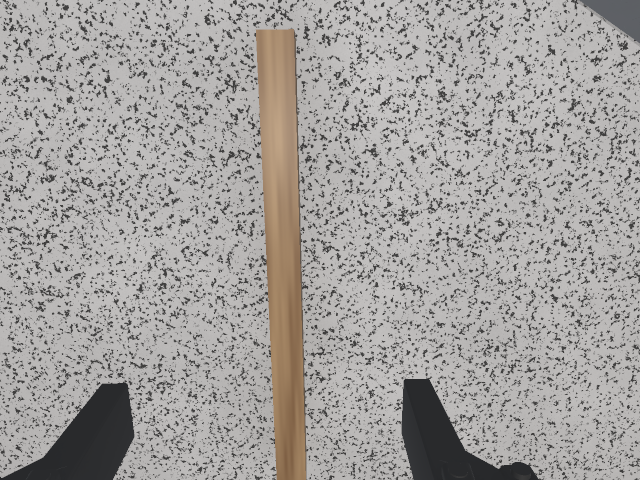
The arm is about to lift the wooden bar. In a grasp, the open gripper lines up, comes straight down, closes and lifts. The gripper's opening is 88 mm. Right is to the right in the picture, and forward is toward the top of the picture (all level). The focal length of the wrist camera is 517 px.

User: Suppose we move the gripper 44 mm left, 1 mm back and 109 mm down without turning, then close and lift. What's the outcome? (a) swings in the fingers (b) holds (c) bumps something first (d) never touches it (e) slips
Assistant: c

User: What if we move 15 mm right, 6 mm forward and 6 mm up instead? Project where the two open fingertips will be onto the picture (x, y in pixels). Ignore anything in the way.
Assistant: (171, 405) and (455, 401)

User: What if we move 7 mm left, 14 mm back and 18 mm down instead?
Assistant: (133, 413) and (374, 409)
